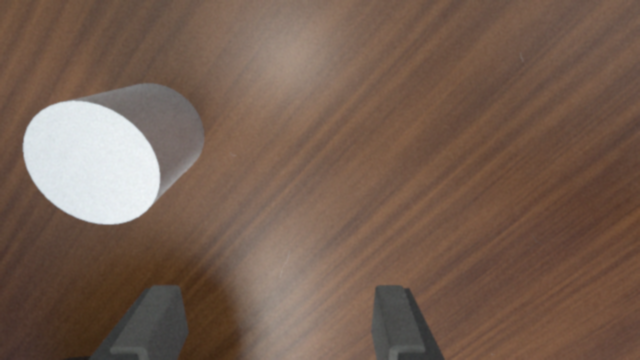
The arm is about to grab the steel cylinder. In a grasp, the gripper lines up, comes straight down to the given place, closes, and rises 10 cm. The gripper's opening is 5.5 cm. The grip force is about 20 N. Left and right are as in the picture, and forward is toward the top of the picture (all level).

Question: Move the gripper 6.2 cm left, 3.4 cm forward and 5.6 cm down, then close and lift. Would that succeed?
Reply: Yes

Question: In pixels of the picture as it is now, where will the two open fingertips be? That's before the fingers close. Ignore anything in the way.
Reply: (68, 144) and (204, 145)

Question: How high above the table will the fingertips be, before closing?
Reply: 2.3 cm
